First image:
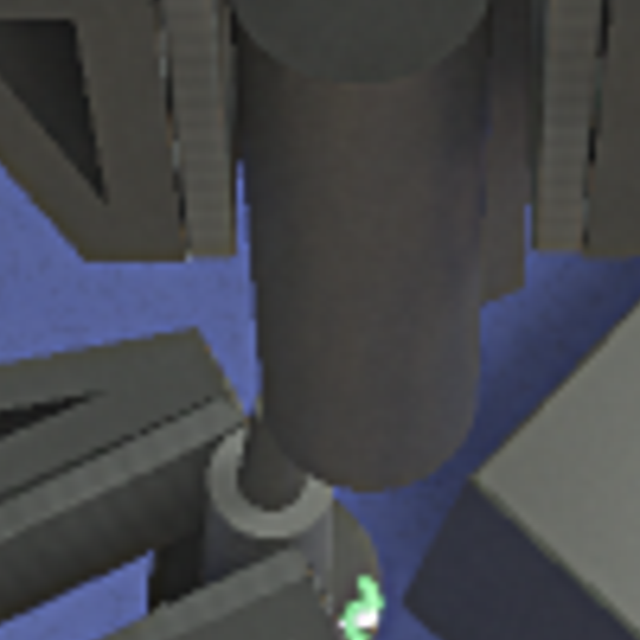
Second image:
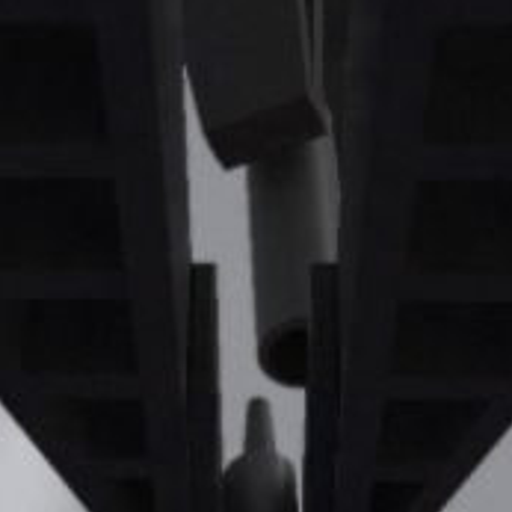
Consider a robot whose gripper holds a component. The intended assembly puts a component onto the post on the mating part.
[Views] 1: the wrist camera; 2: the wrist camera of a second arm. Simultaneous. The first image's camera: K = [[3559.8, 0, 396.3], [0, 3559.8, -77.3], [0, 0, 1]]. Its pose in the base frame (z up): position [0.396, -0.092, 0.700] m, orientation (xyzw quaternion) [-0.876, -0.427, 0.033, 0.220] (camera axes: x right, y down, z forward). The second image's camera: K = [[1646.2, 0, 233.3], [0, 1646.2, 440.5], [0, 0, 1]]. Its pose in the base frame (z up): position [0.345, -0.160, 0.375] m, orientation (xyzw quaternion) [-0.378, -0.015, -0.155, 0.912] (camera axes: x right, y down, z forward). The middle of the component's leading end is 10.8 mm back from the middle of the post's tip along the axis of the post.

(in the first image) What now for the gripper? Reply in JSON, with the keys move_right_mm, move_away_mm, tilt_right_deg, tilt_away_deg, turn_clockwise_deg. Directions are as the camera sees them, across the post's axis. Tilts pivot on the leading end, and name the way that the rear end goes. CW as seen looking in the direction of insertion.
{"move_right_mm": -5.1, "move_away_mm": 3.9, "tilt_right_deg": 3, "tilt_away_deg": 0, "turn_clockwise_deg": 0}
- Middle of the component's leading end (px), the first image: (369, 393)
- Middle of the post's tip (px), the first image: (275, 403)
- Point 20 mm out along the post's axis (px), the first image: (285, 242)
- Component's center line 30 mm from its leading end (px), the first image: (363, 120)
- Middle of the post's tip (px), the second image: (258, 404)
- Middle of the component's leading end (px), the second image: (307, 355)
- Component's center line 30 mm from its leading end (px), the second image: (292, 188)
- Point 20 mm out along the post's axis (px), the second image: (255, 286)
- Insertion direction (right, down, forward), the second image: [0.01, 0.70, -0.71]
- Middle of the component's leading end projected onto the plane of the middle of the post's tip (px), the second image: (311, 421)
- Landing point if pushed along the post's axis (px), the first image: (359, 474)
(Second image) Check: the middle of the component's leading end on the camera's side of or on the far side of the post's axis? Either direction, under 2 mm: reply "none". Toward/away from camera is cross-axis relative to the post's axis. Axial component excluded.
Far side
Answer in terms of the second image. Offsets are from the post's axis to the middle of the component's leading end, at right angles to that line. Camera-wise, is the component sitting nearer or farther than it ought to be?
farther
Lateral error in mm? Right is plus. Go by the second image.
6 mm
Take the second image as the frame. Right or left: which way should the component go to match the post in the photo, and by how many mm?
Left, 6 mm
